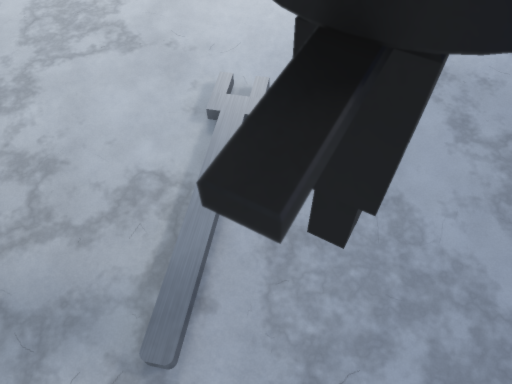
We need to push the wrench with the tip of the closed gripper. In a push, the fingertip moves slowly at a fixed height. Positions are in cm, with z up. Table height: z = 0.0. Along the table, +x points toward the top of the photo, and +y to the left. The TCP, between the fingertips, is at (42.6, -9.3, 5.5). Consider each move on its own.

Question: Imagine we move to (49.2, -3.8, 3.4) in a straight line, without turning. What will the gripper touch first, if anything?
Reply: Nothing

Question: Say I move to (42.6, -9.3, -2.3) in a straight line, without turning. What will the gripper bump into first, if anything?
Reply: The table

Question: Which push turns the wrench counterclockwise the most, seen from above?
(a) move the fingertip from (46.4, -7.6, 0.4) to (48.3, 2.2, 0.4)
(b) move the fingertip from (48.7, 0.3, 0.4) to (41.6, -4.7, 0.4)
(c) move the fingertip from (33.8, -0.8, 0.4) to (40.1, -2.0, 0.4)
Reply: (b)
